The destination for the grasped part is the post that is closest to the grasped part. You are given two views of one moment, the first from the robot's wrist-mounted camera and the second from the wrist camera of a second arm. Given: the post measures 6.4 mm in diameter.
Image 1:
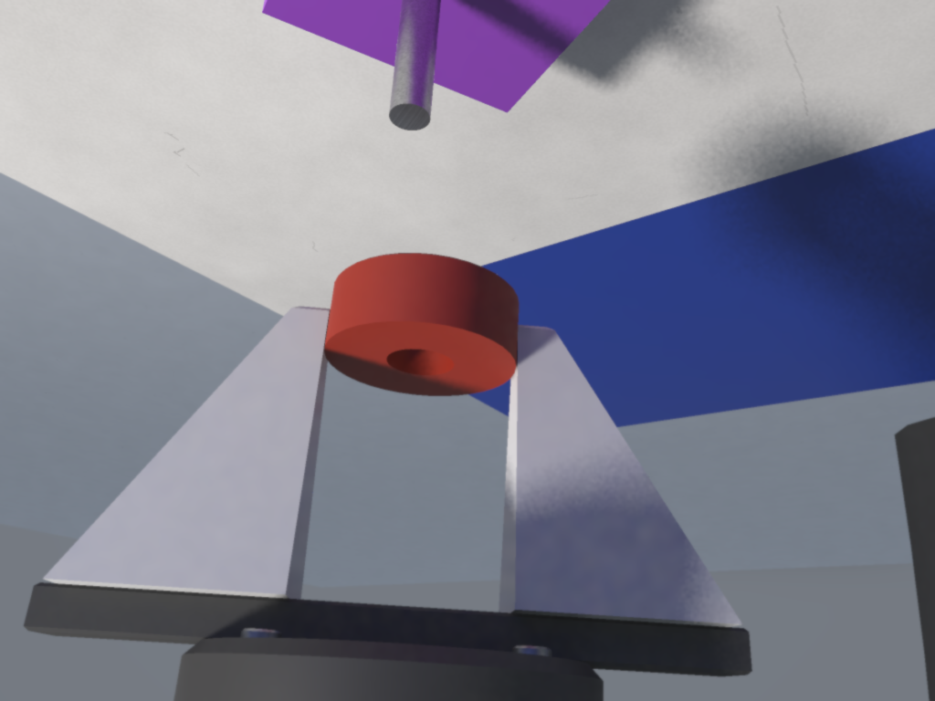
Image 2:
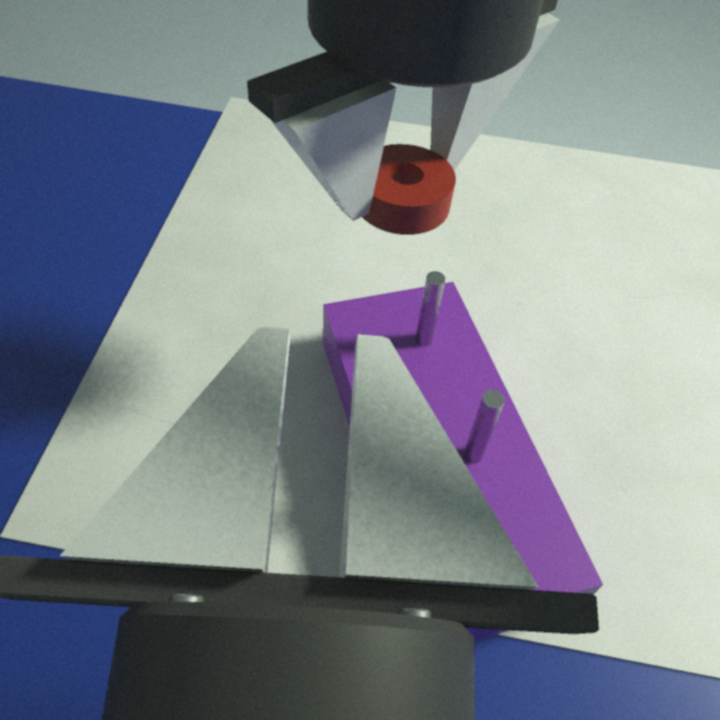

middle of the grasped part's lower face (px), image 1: [426, 298]
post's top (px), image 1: [409, 117]
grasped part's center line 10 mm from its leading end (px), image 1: [420, 356]
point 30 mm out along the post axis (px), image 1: [392, 290]
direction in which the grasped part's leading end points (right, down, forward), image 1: [0.07, -0.92, 0.40]
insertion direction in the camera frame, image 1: [0.05, -0.92, 0.39]
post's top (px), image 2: [435, 277]
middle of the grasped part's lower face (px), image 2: [402, 203]
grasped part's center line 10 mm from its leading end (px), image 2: [405, 176]
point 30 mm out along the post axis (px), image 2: [450, 206]
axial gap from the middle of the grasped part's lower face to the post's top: 23.4 mm
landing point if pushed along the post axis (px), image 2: [395, 258]
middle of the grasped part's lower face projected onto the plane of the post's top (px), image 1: [436, 176]
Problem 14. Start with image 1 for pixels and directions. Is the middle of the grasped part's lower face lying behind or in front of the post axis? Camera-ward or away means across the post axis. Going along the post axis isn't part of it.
behind
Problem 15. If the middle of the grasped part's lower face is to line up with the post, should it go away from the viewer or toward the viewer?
toward
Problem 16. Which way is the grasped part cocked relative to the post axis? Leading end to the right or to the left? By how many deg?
right, 1 degree
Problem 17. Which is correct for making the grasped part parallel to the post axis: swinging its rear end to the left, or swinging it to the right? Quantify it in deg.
right, 1 degree
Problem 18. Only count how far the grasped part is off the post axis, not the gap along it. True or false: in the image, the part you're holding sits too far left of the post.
False
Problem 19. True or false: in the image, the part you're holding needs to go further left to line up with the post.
True
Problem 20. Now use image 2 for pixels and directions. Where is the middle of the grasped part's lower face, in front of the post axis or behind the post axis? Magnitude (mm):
behind, 6.1 mm
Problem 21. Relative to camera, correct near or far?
Near
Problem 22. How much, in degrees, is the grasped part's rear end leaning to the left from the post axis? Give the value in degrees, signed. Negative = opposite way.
-1
